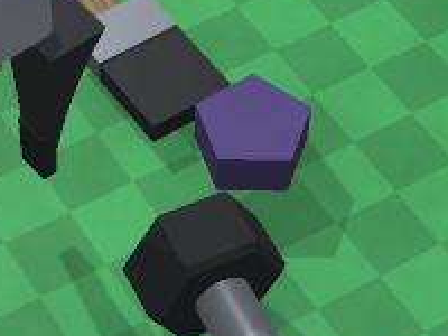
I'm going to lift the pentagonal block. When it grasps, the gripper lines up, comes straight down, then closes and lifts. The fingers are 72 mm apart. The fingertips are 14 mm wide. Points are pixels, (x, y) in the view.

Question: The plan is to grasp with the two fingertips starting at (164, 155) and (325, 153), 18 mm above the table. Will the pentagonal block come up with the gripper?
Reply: Yes
